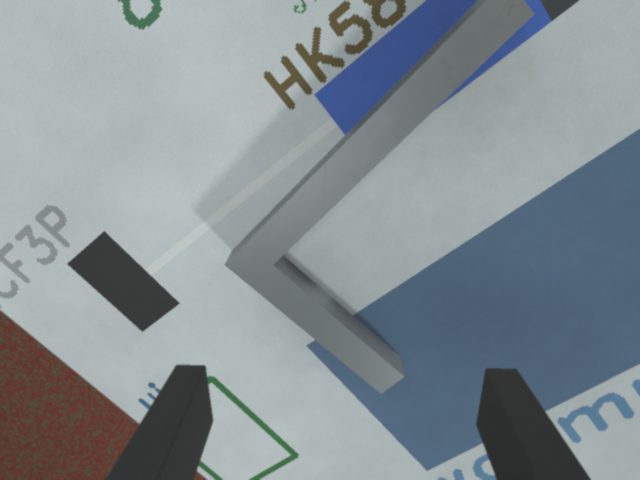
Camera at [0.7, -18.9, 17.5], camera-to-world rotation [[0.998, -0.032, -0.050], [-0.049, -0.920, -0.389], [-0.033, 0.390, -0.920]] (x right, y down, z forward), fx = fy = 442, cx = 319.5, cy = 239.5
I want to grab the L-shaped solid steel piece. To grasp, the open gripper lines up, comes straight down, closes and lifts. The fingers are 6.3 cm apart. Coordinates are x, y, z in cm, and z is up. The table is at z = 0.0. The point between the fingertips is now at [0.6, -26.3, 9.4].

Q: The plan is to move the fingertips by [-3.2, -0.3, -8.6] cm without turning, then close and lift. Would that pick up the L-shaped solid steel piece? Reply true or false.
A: true

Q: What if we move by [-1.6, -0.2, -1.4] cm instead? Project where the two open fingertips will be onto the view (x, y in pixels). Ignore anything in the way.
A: [167, 362] and [403, 365]

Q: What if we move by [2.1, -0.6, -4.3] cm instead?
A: [311, 315] and [506, 316]

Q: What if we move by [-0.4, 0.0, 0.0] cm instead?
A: [193, 394] and [463, 398]

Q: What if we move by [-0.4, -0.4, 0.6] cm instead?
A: [186, 430] and [467, 435]

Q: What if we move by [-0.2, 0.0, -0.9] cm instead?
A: [210, 370] and [461, 373]
